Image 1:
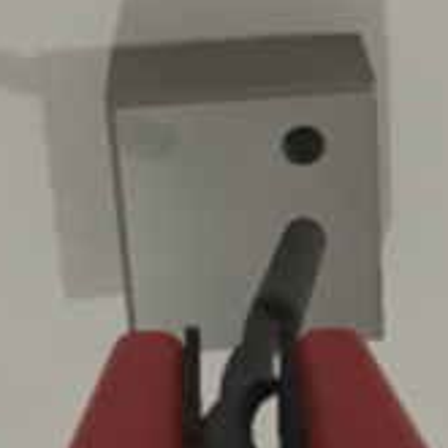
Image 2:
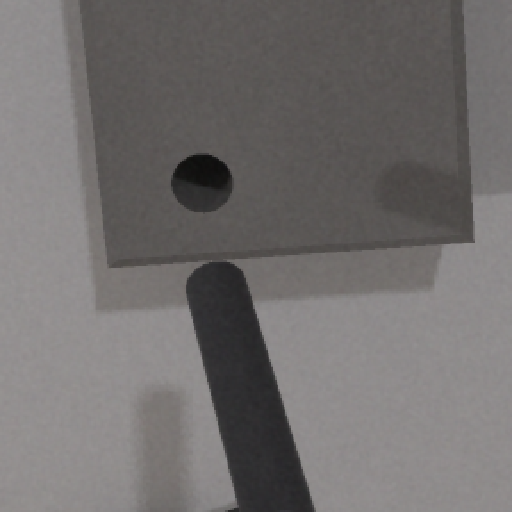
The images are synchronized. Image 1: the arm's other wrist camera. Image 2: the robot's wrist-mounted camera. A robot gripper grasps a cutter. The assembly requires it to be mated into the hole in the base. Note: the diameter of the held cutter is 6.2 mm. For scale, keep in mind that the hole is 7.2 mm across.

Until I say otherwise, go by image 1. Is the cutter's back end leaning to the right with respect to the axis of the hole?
No

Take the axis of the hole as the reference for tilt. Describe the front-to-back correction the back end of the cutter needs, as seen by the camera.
Leaning away from the camera

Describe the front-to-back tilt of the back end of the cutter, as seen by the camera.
Leaning toward the camera

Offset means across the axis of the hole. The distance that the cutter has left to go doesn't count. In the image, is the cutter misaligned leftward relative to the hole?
Yes

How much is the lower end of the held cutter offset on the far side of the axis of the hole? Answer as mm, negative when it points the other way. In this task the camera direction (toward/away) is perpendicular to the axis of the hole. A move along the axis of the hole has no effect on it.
-1
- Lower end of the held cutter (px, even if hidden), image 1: (304, 238)
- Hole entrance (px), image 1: (303, 145)
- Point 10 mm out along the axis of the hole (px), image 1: (309, 175)
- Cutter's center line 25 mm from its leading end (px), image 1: (284, 294)
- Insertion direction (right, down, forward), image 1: [0.00, -0.30, 0.96]
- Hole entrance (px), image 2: (202, 183)
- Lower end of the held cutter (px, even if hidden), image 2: (214, 282)
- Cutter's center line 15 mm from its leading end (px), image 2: (241, 379)
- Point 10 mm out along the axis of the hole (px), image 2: (198, 210)
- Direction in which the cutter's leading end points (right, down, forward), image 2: [-0.19, -0.50, 0.84]
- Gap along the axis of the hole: 30 mm
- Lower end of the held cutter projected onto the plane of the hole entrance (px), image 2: (223, 191)
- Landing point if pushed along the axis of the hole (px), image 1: (288, 140)

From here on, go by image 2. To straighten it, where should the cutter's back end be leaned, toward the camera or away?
It should be leaned toward the camera.

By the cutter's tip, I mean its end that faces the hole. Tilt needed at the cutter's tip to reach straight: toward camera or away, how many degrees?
Away, 14.6°

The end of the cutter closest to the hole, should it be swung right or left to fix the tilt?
It should be swung right.
